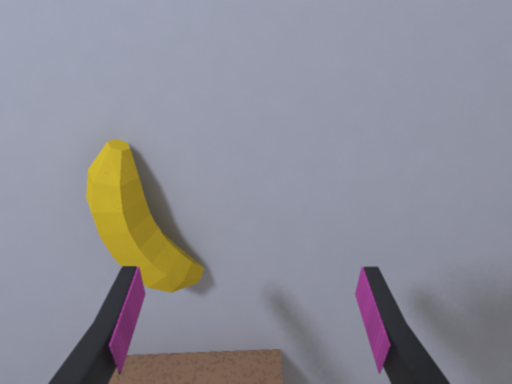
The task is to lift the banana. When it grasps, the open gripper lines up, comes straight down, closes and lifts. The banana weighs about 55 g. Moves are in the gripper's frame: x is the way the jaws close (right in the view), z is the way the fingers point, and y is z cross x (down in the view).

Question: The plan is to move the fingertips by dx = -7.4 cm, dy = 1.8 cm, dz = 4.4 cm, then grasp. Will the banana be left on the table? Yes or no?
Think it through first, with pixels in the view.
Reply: Open fingertips: (26, 240) and (189, 240)
Their height above the table: 3.6 cm
Way in: clear.
Between the pads: nothing. They close 0.7 cm short of it.
Answer: Yes

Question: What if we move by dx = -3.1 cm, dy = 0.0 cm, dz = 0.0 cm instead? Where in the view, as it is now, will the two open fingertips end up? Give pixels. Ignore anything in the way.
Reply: (63, 279) and (280, 280)

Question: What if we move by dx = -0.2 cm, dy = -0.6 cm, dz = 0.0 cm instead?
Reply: (136, 269) and (356, 270)
